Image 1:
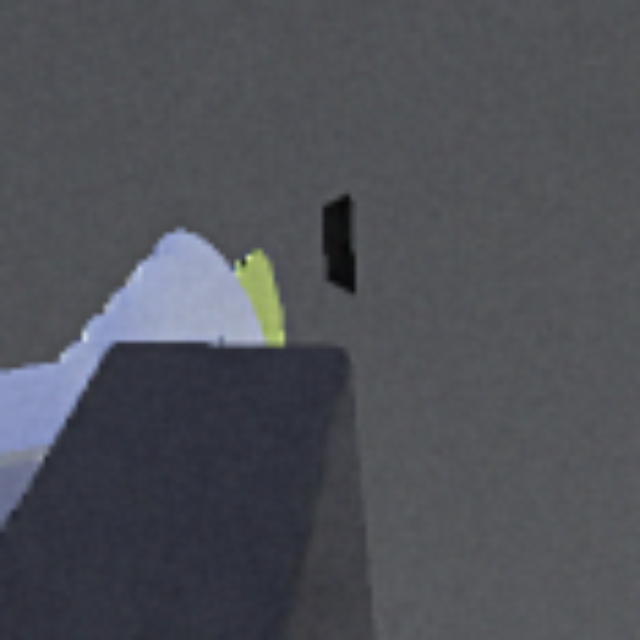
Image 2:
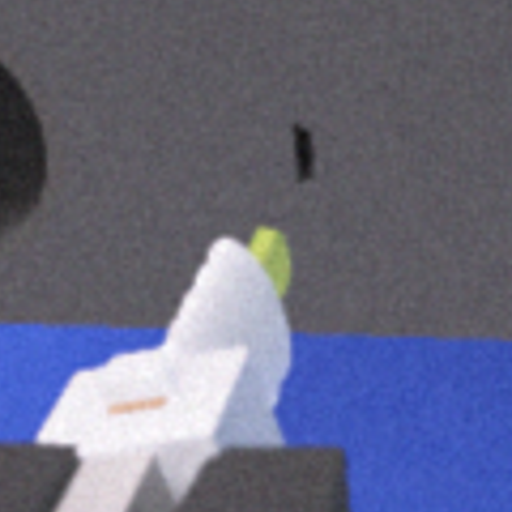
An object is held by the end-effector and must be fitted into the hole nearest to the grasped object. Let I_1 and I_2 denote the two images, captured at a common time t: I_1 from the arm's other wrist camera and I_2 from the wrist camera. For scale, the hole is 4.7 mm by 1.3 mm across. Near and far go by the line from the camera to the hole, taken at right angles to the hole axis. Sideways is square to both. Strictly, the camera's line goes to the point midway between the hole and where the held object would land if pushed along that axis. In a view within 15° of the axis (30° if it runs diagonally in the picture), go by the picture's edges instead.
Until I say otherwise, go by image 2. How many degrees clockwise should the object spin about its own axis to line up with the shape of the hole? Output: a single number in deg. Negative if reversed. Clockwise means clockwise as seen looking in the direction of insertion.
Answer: 12
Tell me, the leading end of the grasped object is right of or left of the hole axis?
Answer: right
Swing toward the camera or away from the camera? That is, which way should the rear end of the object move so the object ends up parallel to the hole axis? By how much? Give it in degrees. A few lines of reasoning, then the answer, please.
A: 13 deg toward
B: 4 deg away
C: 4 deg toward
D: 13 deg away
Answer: Tip at (282, 242)
30 mm back along its center line: (174, 478)
If it were straight, that would be at (171, 442)
The difference has a component of 30.5 px away from the camera
At about 15.7 px/mm, that's 30.5 / 15.7 = 1.9 mm
Its rear end leans asin(1.9 / 30) = 4° that way, so its tip points toward the camera
Answer: C
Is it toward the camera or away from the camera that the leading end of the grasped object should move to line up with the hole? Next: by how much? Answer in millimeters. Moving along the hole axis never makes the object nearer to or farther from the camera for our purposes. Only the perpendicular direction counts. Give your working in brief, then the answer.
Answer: Image 2: tip at (282, 242), hole at (304, 153)
Image 1: tip at (269, 286), hole at (338, 243)
Let g be the gap along the axis, d the offset away from image 2's camera, and s the offset to the right in image 2
s ≈ 1.7 mm
In image 2 it looks 5.9 mm out along the axis: 0.37 g + 0.93 d - 0.02 s = 5.9
In image 1 it looks 2.8 mm out along the axis: 0.38 g - 0.92 d - 0.06 s = 2.8
Solving: g = 11.8 mm, d = 1.7 mm
Answer: 1.7 mm toward
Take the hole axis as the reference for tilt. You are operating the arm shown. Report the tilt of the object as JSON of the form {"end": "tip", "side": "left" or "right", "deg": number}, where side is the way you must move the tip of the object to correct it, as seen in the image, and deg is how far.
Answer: {"end": "tip", "side": "right", "deg": 2}
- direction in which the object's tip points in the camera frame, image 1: [-0.01, -0.36, 0.93]
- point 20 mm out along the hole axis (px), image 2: (243, 254)
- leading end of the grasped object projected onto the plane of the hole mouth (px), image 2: (314, 185)
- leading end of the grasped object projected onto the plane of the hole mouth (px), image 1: (322, 191)
